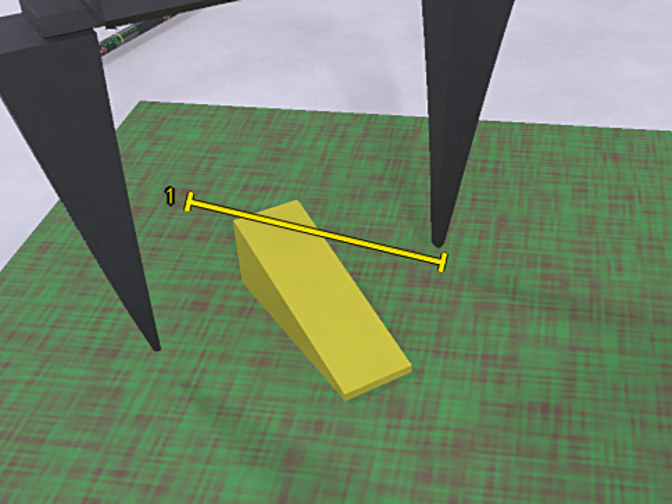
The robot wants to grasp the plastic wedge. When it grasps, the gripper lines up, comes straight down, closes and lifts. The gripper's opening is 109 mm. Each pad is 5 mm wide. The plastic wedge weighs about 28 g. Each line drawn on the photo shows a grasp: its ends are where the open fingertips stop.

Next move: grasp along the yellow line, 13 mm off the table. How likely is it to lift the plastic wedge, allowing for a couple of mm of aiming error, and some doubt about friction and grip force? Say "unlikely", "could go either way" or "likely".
unlikely
